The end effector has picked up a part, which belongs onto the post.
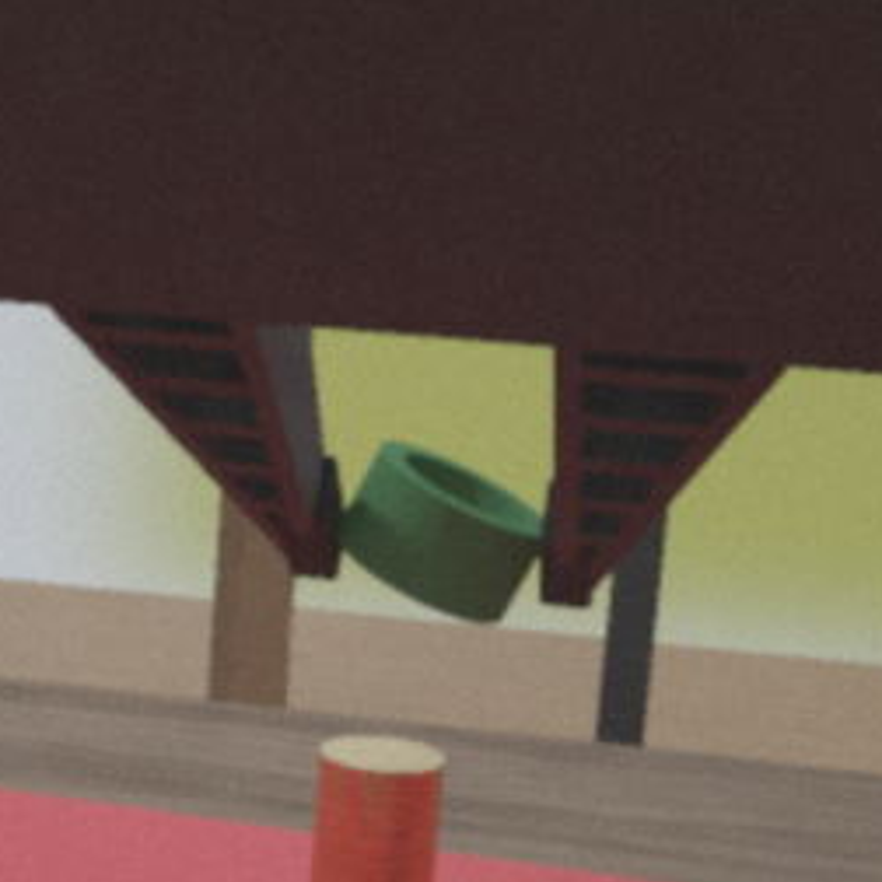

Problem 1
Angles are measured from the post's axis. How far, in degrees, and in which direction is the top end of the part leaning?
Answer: 23° to the right

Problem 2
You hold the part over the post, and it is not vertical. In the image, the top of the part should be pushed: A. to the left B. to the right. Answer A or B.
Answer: A

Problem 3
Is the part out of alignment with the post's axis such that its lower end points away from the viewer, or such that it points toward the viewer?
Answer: away

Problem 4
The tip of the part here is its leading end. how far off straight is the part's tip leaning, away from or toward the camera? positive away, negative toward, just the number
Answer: +4°

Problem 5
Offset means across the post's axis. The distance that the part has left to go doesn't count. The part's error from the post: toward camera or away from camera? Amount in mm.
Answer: Away from camera, 4.2 mm.

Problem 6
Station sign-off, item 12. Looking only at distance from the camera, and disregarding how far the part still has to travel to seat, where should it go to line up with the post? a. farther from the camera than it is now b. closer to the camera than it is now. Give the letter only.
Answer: b

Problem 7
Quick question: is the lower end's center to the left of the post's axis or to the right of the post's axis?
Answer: right

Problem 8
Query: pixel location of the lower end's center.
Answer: [417, 575]

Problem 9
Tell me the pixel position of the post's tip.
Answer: [382, 753]

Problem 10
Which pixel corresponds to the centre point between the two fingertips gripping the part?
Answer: [442, 562]

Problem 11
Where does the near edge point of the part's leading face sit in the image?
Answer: [413, 600]

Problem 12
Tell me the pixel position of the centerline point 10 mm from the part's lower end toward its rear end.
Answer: [448, 519]

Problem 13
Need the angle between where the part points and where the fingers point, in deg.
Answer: 55

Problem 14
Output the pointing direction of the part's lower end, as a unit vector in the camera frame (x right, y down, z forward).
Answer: [-0.41, 0.85, 0.33]

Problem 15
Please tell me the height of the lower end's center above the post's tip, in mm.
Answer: 27.5

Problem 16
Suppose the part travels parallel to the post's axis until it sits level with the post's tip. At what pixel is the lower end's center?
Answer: [403, 748]

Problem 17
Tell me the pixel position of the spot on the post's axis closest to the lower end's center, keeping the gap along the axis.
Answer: [396, 579]
